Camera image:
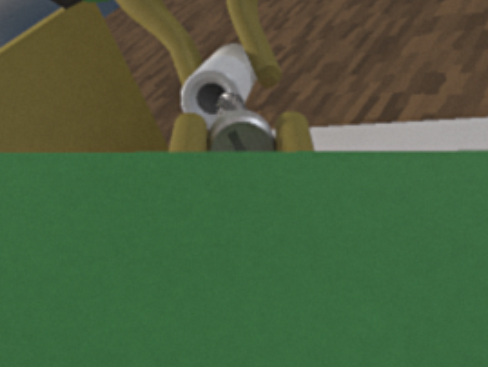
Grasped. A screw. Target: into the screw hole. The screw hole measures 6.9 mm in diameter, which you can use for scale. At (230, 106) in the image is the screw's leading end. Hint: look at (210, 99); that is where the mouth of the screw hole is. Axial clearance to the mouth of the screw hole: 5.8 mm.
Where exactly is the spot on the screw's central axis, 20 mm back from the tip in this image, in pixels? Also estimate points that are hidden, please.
(237, 131)

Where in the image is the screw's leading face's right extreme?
(244, 105)

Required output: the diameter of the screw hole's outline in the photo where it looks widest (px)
32

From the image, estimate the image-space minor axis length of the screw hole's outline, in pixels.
31

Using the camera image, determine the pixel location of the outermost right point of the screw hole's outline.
(226, 100)

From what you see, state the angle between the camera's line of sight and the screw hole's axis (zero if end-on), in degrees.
15

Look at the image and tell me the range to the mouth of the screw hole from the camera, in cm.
15.9 cm

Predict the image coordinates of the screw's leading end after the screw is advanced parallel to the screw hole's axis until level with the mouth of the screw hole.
(234, 100)

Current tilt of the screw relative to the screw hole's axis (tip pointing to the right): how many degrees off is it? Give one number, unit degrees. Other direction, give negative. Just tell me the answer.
-10

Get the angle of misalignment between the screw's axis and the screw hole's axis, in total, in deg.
10
